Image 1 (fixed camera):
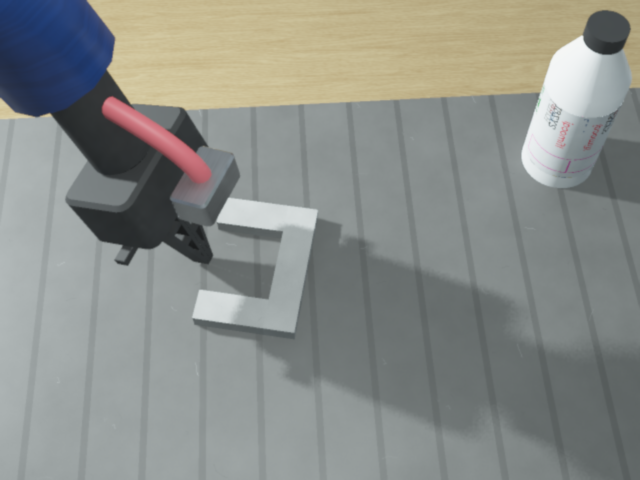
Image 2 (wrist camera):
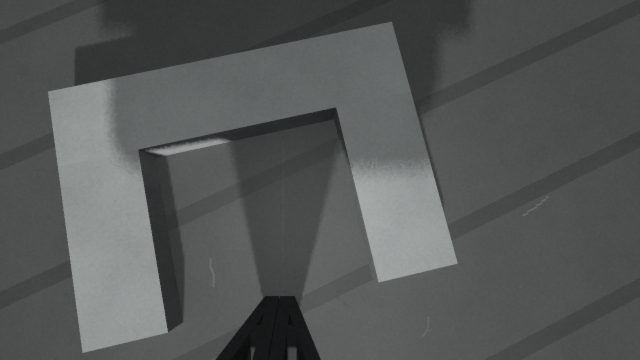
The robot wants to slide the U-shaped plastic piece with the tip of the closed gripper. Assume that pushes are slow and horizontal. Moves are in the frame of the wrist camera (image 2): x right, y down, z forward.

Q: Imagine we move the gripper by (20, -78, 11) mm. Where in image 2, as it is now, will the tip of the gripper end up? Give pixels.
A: (343, 70)

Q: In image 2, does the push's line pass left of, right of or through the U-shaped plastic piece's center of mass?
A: Right of it

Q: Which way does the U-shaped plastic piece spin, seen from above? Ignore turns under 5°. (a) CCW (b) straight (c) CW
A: a
